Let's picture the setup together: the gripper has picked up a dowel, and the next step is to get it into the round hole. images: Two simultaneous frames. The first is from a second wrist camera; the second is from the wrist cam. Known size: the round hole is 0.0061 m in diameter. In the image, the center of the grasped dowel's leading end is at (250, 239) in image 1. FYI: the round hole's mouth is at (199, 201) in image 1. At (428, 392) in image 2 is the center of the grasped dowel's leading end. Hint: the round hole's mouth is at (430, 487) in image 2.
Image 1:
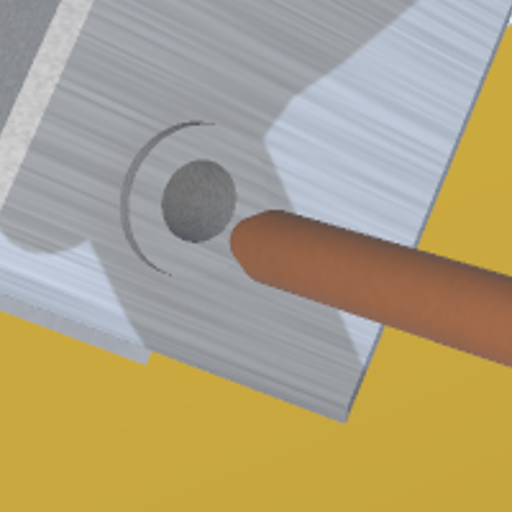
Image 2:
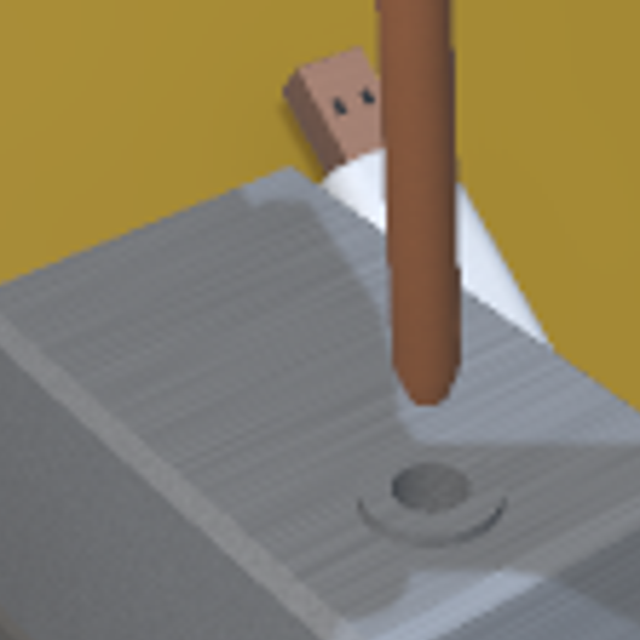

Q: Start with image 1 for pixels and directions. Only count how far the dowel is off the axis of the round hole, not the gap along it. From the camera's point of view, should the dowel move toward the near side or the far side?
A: Toward the far side.
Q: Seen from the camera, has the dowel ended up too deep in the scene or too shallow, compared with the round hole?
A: Too shallow
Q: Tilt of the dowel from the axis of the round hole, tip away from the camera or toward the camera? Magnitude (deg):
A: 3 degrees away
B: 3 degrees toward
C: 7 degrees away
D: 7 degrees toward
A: A
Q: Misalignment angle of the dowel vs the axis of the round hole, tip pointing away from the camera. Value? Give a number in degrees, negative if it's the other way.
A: +3
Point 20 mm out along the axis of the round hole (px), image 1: (351, 244)
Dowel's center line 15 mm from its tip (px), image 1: (363, 275)
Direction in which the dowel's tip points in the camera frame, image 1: [-0.64, -0.09, 0.76]
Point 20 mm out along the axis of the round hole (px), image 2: (430, 273)
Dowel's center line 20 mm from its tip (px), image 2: (420, 169)
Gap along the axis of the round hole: 11 mm
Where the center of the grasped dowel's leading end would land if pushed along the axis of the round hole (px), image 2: (428, 508)
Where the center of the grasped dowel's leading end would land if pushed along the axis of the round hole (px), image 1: (171, 216)
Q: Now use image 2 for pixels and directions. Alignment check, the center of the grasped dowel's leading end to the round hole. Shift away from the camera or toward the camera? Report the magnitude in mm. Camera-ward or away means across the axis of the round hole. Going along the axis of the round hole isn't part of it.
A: 2 mm away
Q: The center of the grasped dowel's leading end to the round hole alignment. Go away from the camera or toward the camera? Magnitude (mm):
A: 2 mm away
